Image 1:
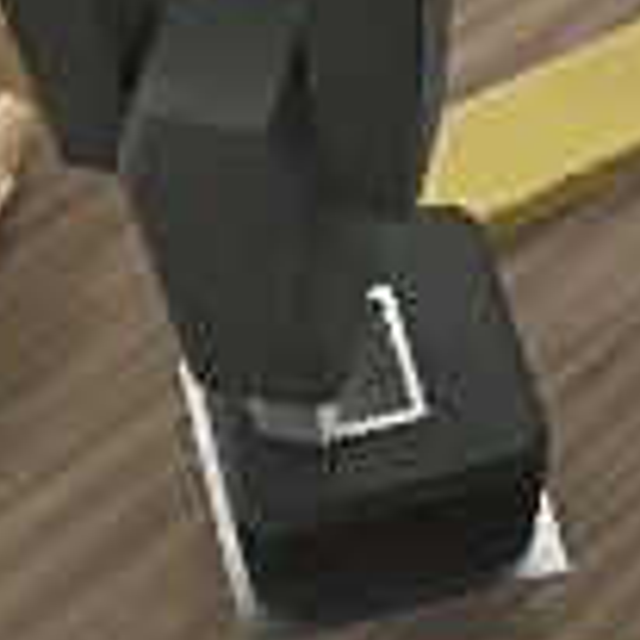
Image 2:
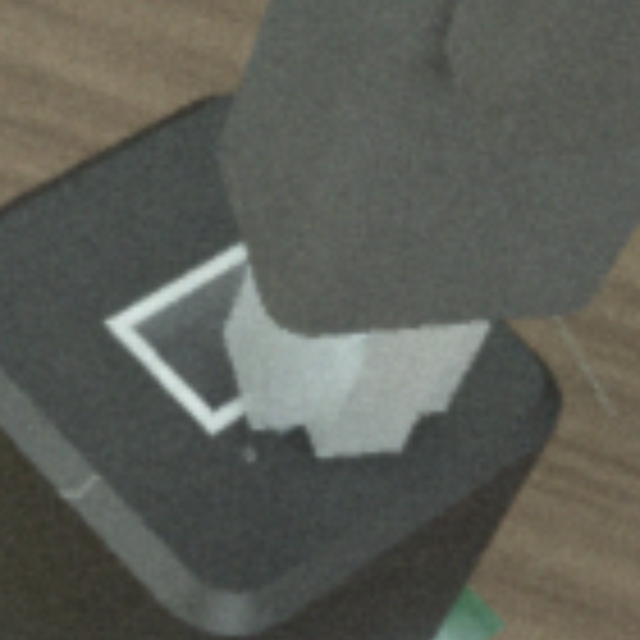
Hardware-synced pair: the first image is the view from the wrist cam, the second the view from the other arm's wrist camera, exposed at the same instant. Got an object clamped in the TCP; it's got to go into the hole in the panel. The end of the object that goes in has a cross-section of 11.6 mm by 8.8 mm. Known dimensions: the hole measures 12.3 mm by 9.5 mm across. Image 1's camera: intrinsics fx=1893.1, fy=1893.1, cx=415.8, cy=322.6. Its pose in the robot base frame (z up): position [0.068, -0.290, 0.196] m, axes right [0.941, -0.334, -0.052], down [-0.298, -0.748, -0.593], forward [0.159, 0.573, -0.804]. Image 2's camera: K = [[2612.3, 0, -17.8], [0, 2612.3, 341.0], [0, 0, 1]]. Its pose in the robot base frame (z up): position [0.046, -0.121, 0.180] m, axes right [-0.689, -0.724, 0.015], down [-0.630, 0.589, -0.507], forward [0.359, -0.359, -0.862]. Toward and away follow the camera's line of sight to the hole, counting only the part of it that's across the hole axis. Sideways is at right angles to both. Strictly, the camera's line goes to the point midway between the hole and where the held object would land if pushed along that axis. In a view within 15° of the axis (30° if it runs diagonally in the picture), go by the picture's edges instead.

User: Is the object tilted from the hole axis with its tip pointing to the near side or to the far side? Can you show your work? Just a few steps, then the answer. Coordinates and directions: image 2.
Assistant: Tip at (331, 374)
20 mm back along its center line: (430, 166)
If it were straight, that would be at (430, 148)
The difference has a component of 16.7 px to the near side
At about 13.98 px/mm, that's 16.7 / 13.98 = 1.2 mm
Its tail end leans asin(1.2 / 20) = 3° that way, so its tip points to the far side
=> far side

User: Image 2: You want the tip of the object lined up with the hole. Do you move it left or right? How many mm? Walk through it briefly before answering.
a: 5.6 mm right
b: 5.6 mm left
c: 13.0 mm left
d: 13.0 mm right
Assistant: Tip at (331, 374), hole at (247, 323)
Gap along the axis ≈ 0.5 mm
Pushed straight in, it lands at (329, 379)
Its miss has a component of 96.9 px right
Scale that way ≈ 17.33 px/mm
Offset = 96.9 / 17.33 = 5.6 mm
=> b

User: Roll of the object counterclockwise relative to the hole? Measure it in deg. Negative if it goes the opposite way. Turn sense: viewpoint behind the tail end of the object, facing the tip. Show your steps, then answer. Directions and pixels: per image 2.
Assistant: Across its tip, its midline runs from (236, 383) to (425, 365)
Matched to the hole, that would run from (258, 422) to (402, 327)
So it's rolled about 28° clockwise
=> -28

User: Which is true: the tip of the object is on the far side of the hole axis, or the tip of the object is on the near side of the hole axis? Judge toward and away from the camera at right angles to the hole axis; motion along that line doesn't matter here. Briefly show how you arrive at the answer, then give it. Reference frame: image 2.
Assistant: Image 2: tip at (331, 374), hole at (247, 323)
Image 1: tip at (306, 385), hole at (361, 361)
Let g be the gap along the axis, d the offset away from image 2's camera, and s the offset to the right in image 2
s ≈ 5.6 mm
In image 2 it looks -1.0 mm out along the axis: 0.64 g + 0.77 d - 0.02 s = -1.0
In image 1 it looks -1.9 mm out along the axis: 0.43 g - 0.7 d - 0.57 s = -1.9
Solving: g = 0.5 mm, d = -1.6 mm
=> near side

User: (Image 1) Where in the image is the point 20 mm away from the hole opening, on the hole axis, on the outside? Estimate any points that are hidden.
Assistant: (353, 261)

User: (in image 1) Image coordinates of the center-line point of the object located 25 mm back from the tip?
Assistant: (273, 250)

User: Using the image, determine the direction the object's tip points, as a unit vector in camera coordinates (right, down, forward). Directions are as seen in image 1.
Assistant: [0.06, 0.48, 0.88]

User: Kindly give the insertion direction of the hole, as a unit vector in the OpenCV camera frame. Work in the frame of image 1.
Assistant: [0.01, 0.45, 0.89]

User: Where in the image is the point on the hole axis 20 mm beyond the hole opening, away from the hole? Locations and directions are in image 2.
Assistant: (335, 95)

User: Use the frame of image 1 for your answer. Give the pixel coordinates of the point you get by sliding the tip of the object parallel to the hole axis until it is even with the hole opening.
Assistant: (307, 387)
